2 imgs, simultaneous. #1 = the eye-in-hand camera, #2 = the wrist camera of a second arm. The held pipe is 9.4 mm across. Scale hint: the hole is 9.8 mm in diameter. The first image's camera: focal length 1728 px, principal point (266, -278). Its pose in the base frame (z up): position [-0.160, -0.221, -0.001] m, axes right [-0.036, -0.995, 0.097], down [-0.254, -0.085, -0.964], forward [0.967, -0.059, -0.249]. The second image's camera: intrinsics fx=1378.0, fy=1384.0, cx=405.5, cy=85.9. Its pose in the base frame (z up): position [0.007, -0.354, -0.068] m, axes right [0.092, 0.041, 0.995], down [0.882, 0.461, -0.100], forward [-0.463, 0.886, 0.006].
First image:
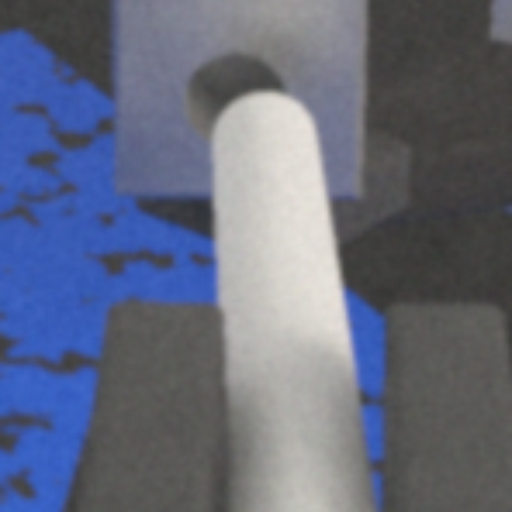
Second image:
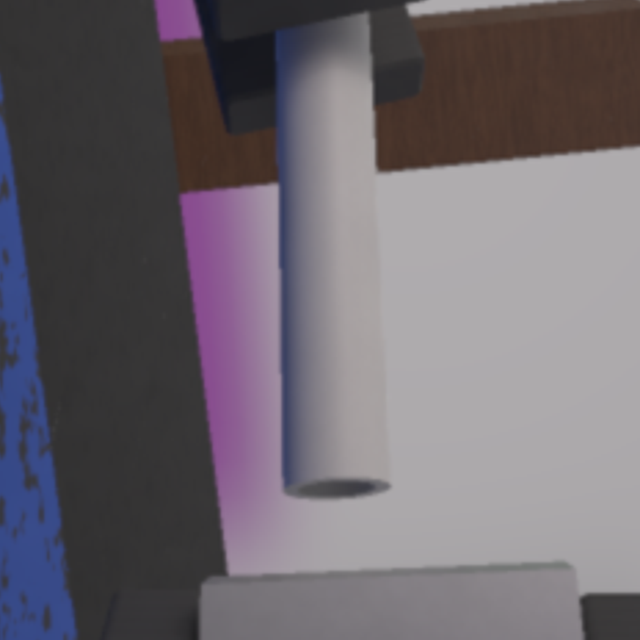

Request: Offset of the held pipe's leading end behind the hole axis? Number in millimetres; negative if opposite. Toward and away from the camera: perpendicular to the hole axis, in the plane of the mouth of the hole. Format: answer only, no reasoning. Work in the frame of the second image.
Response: -2.8
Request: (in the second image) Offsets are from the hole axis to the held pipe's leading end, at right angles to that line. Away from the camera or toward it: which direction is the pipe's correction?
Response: Away from the camera.
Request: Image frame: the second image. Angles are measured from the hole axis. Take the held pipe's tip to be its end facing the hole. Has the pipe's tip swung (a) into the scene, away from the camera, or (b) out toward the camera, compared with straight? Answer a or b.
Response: a
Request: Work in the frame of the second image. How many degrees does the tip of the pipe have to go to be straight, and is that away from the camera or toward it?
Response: 3°, toward the camera
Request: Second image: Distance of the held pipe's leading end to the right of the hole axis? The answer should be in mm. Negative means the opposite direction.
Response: 0.0
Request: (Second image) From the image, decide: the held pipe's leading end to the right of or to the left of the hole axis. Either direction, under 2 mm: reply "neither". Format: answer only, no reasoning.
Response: neither
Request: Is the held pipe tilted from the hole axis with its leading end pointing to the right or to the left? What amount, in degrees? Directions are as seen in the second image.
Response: 0 degrees
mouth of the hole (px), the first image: (235, 101)
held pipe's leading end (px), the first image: (264, 140)
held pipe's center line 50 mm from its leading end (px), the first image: (300, 501)
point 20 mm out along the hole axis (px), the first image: (231, 201)
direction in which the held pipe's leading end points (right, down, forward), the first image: [-0.05, -0.22, 0.97]
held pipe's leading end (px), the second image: (336, 489)
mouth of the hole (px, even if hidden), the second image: (339, 597)
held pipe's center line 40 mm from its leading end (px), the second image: (324, 75)
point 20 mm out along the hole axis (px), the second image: (333, 368)
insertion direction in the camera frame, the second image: [0.05, 0.87, -0.50]
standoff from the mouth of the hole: 8.4 mm
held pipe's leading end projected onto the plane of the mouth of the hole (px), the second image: (339, 591)
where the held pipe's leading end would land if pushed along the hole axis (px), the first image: (264, 101)
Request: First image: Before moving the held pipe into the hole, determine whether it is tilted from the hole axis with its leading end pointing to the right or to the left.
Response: left
